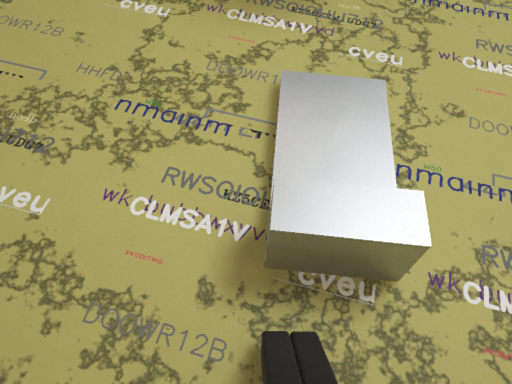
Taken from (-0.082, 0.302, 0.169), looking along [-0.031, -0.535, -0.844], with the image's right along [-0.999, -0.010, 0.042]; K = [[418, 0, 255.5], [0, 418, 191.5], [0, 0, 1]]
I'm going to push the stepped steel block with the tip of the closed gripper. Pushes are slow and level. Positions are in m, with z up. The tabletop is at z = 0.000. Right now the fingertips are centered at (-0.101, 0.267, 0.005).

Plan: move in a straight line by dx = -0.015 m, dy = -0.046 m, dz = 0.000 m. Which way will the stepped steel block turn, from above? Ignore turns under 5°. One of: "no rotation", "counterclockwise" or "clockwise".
no rotation
